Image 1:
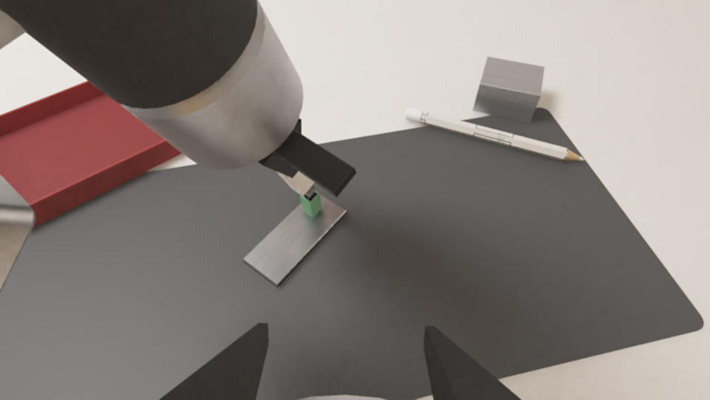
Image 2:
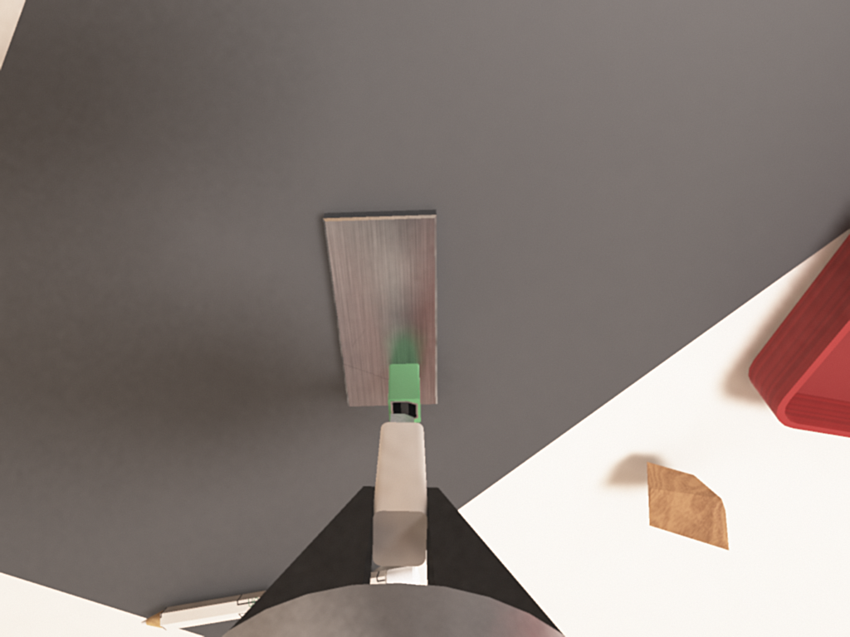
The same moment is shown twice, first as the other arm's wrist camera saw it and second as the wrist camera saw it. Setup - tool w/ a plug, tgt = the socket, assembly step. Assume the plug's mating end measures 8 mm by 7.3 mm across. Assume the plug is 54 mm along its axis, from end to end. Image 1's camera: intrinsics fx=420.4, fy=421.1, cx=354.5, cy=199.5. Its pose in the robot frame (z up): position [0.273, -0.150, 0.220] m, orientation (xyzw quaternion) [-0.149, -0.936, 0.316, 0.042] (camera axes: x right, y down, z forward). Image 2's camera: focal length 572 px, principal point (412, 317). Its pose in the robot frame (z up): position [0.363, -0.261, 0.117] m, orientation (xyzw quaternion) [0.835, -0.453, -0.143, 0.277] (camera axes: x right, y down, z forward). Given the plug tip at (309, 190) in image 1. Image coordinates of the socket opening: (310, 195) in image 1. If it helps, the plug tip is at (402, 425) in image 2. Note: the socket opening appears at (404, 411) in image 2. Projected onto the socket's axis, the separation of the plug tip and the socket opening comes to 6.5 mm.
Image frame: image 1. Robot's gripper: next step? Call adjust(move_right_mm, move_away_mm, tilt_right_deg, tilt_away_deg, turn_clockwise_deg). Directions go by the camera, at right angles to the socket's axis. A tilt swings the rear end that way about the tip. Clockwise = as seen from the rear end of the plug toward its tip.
adjust(-0.1, 0.8, 15, 13, -3)
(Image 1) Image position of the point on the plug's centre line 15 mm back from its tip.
(302, 181)
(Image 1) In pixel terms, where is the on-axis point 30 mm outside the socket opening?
(305, 166)
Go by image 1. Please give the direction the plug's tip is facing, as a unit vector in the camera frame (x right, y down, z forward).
[0.22, 0.36, 0.91]
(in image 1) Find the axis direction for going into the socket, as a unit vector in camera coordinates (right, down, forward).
[0.02, 0.60, 0.80]
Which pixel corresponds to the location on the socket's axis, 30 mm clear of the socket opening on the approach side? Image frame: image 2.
(404, 489)
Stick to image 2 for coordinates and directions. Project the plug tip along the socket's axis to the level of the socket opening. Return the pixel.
(402, 410)
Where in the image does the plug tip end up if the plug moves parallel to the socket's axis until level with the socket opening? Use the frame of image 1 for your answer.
(310, 196)
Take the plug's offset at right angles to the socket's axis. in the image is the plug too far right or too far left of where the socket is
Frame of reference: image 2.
too far left
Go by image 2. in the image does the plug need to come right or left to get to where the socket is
right
